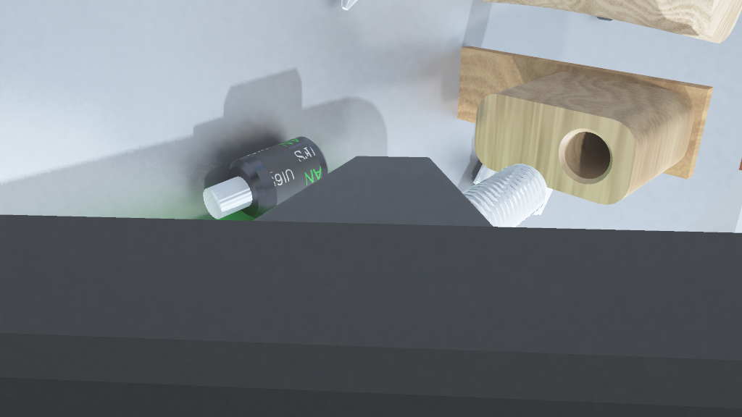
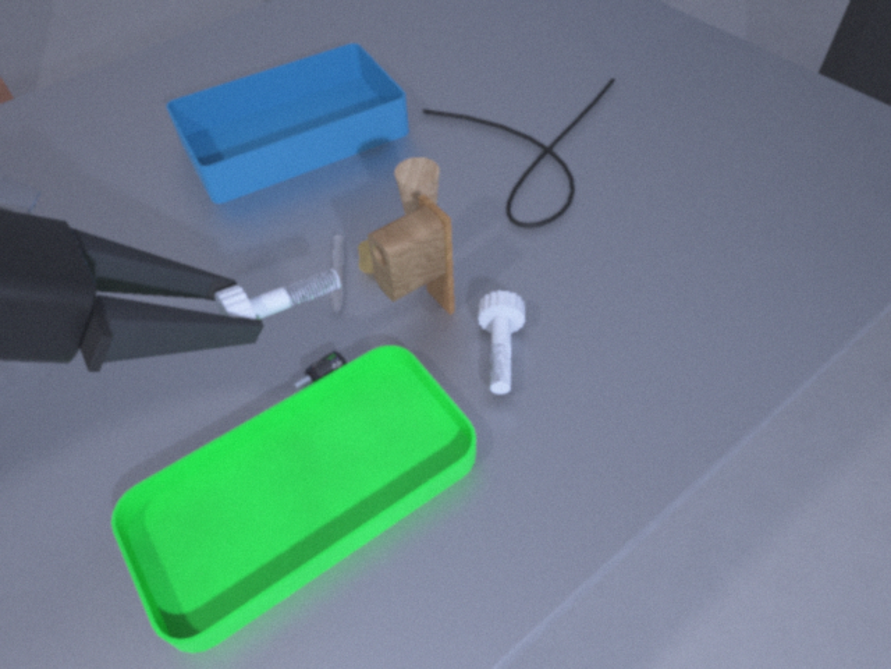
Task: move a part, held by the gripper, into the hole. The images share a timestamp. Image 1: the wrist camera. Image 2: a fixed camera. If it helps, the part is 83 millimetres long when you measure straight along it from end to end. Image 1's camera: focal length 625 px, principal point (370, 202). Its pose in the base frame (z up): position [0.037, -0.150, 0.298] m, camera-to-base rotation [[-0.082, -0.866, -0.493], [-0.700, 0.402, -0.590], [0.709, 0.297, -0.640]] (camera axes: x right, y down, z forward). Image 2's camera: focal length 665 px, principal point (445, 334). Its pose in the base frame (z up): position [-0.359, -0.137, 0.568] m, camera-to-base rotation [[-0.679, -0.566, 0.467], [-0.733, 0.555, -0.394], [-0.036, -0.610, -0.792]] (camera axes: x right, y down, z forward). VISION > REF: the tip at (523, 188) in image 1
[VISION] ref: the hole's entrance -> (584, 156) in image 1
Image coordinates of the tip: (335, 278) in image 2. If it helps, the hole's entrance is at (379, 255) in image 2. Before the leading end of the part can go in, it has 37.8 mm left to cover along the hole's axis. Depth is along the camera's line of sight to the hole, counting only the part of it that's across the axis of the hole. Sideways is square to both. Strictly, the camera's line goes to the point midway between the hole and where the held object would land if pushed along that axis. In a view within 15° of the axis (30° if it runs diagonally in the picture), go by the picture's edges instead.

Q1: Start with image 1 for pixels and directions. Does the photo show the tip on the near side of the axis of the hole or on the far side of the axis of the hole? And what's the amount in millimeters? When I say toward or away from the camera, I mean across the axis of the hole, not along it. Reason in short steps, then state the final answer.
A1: Image 1: tip at (523, 188), hole at (584, 156)
Image 2: tip at (335, 278), hole at (379, 255)
Let g be the gap along the axis, d the offset away from image 1's camera, and s the offset downward in image 1
s ≈ 0.0 mm
In image 1 it looks 19.5 mm out along the axis: 0.52 g + 0.86 d = 19.5
In image 2 it looks 35.9 mm out along the axis: 0.95 g + 0.04 d - 0.31 s = 35.9
Solving: g = 37.8 mm, d = -0.2 mm
Final answer: Near side, 0.2 mm
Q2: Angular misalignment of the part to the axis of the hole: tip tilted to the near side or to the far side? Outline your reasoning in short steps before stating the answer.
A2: If it were straight, the part would be seen about 37° from end-on
It's seen about 29° from end-on
Its back end leans 37 - 29 = 8° to the near side, so its tip points to the far side
Final answer: Far side
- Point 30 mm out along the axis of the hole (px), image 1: (537, 181)
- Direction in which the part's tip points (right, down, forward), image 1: [0.61, -0.28, 0.74]
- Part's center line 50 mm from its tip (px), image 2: (271, 302)
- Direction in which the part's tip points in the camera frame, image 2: [0.84, -0.37, 0.41]
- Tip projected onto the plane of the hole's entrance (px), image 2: (379, 255)
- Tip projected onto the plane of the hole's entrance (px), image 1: (584, 156)
